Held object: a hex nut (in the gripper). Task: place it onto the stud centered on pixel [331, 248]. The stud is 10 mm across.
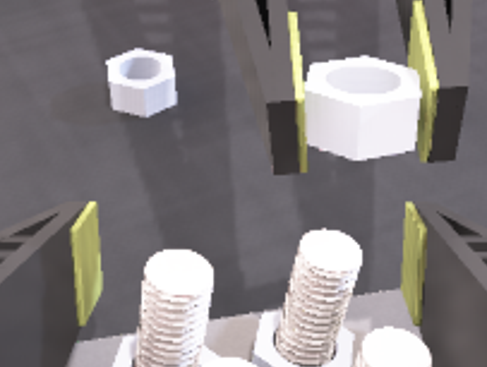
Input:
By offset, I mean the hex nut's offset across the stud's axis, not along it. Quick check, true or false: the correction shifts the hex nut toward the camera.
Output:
True

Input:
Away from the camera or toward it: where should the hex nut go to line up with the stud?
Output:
Toward it

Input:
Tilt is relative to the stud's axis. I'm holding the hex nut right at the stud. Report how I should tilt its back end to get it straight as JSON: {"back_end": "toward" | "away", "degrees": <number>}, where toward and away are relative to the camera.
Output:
{"back_end": "toward", "degrees": 5}

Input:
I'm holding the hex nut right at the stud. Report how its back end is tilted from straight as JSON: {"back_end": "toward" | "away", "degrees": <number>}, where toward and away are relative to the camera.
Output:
{"back_end": "away", "degrees": 5}

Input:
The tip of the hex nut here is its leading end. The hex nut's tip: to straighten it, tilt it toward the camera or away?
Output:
Away, by 5°.

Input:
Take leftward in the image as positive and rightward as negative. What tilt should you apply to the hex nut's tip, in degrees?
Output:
10°

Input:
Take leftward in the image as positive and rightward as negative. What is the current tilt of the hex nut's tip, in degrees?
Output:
-10°
